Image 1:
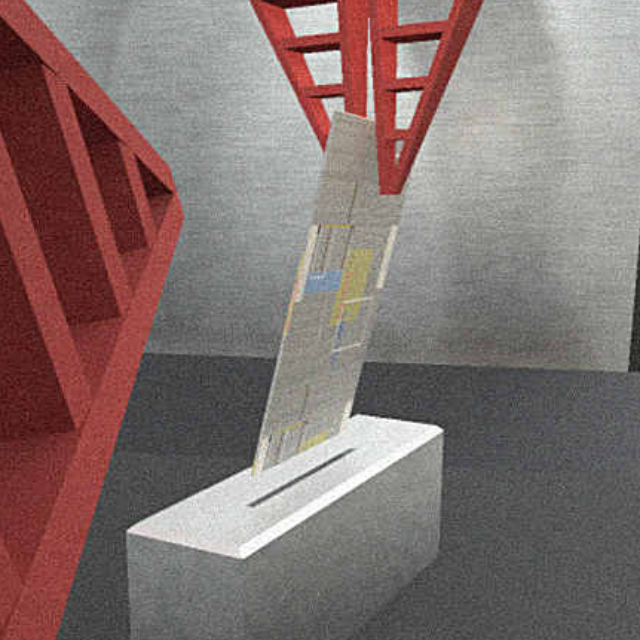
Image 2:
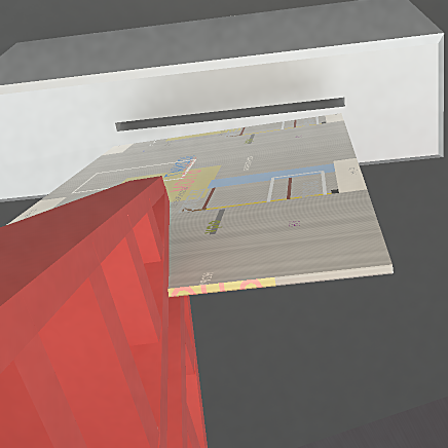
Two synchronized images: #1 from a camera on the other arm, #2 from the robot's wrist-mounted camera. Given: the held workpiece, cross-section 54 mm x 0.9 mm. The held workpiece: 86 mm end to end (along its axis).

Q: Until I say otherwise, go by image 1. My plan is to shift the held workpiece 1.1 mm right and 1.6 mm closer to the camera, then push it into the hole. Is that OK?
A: No. Tilt the held workpiece's back end 13° left and 4° farther from the camera, pivoting on its leading end. Roll it 3° clockwise, as seen from its back end. Then make that move, and guide it straight in.
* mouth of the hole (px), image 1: (306, 474)
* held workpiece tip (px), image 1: (302, 451)
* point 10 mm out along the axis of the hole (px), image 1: (306, 438)
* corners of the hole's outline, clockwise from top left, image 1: (245, 505), (350, 447), (357, 449), (253, 507)
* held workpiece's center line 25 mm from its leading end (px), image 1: (324, 362)
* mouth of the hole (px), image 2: (228, 114)
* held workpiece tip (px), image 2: (224, 131)
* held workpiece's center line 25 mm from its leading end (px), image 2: (208, 156)
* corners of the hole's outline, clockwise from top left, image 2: (115, 122), (344, 97), (344, 106), (117, 131)
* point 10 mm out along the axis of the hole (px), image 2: (227, 131)
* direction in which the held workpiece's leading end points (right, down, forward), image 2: [0.12, -0.20, 0.97]
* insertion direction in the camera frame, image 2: [0.04, -0.41, 0.91]
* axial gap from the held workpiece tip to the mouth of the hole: 6.0 mm
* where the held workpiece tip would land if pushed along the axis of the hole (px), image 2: (225, 121)
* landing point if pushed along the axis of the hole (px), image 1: (302, 472)
